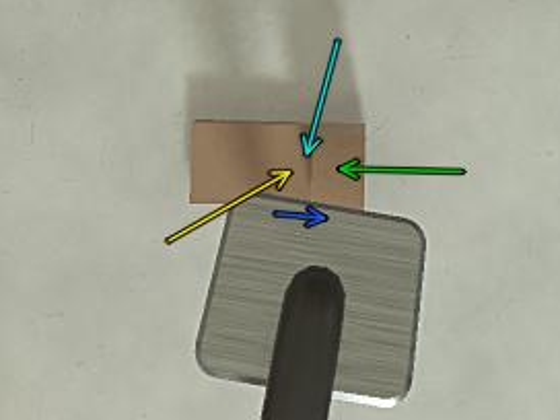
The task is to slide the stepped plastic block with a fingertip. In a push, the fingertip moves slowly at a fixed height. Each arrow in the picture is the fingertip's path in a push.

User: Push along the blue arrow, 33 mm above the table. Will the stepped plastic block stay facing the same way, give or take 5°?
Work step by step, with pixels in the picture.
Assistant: The push goes from [275, 213] to [324, 218].
In the picture, it goes mostly right.
The center of mass is at [302, 166]. Projected to the push's height, it's at [298, 175].
The push's line passes below the center of mass.
Pushing right, below the center of mass, turns it counterclockwise.
Answer: No.
